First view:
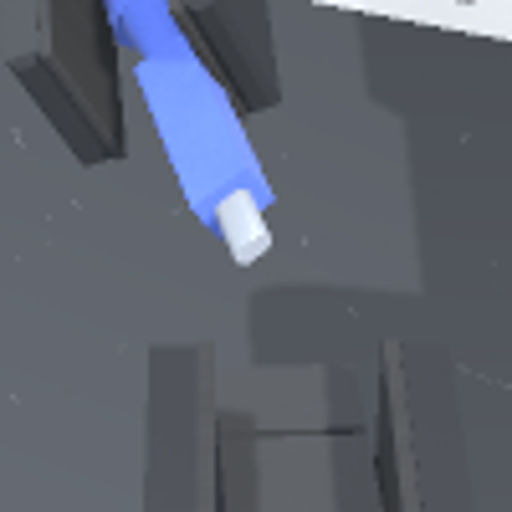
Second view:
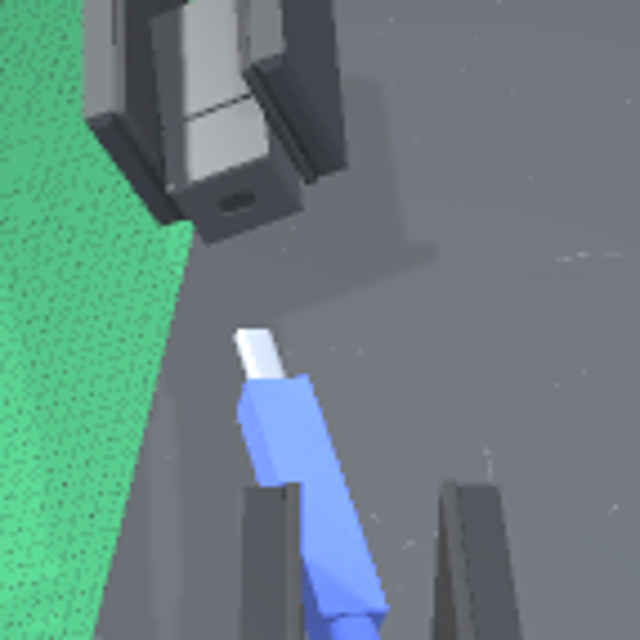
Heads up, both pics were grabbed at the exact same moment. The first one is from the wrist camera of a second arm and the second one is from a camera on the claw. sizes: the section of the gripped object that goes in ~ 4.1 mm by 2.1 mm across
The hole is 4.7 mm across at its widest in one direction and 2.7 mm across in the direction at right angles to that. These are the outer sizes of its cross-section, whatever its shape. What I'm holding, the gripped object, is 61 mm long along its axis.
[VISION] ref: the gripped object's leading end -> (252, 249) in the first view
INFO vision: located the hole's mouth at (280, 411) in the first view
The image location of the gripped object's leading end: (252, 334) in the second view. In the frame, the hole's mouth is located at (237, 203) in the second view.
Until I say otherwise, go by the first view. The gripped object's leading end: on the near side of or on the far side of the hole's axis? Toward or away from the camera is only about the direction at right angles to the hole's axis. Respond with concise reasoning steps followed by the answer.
The first view: leading end at (252, 249), hole at (280, 411)
The second view: leading end at (252, 334), hole at (237, 203)
Let g be the gap along the axis, d the offset away from the first view's camera, and s the offset to the right in the first view
s ≈ -0.4 mm
In the first view it looks 16.0 mm out along the axis: 0.61 g - 0.79 d = 16.0
In the second view it looks 14.1 mm out along the axis: 0.74 g + 0.66 d + 0.12 s = 14.1
Solving: g = 22.0 mm, d = -3.3 mm
=> Near side
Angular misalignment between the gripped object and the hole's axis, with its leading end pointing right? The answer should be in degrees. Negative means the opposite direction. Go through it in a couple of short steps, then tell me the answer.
Leading end at (252, 249)
50 mm back along its center line: (153, 20)
If it were straight, that would be at (219, 14)
The difference has a component of 65.5 px left
At about 8.62 px/mm, that's 65.5 / 8.62 = 7.6 mm
Its back end leans asin(7.6 / 50) = 9° that way, so its leading end points right
=> 9
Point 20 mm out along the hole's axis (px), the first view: (262, 287)
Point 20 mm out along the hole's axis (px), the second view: (254, 338)
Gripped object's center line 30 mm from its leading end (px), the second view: (324, 553)
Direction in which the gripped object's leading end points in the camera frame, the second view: [-0.26, -0.81, 0.52]
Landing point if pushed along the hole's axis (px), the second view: (233, 184)
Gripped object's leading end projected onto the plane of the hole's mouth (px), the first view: (272, 383)
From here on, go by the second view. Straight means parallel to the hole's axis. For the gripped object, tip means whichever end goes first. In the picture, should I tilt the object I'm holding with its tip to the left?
No
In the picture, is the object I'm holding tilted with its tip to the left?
Yes
